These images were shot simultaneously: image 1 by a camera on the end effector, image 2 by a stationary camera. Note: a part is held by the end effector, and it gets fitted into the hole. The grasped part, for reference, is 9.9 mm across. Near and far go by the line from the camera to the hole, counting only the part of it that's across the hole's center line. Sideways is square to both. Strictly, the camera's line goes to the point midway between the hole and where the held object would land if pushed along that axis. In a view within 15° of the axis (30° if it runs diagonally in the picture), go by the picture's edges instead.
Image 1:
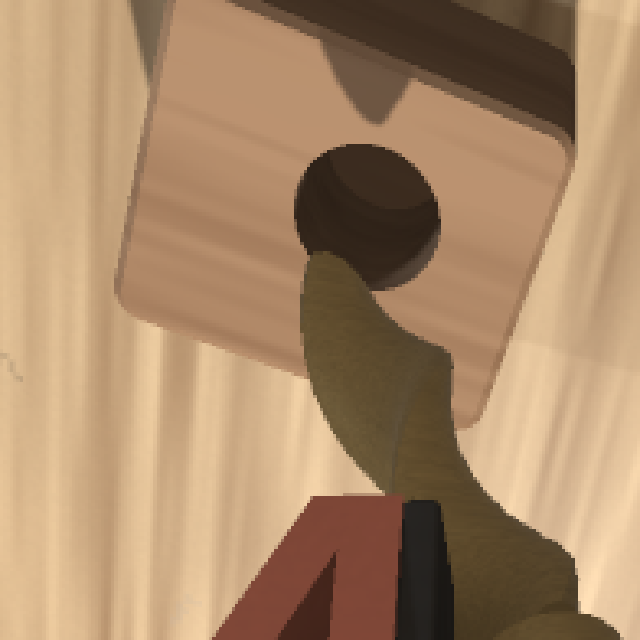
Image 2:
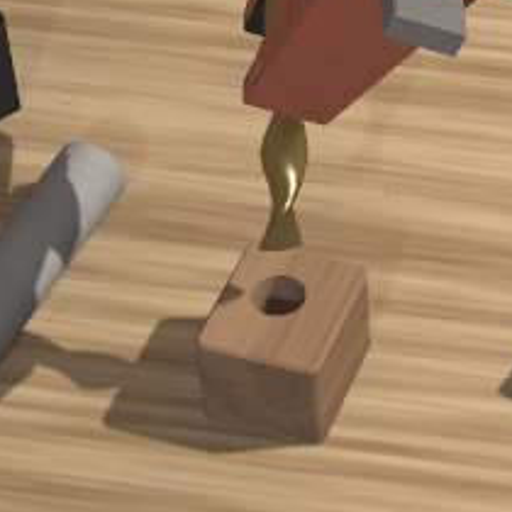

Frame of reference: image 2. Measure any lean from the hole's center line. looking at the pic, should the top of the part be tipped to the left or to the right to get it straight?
left
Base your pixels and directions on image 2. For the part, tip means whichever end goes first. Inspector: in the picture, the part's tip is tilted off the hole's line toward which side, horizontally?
Left
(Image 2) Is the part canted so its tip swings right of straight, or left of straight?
Left
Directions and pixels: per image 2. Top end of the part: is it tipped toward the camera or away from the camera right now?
away
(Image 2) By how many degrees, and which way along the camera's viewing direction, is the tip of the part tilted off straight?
20° toward the camera
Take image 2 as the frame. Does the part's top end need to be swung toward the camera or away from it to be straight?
The top end needs to be swung toward the camera.
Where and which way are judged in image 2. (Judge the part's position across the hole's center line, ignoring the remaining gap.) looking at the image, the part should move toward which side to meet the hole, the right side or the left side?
the left side
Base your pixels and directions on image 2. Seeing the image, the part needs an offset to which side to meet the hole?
The left
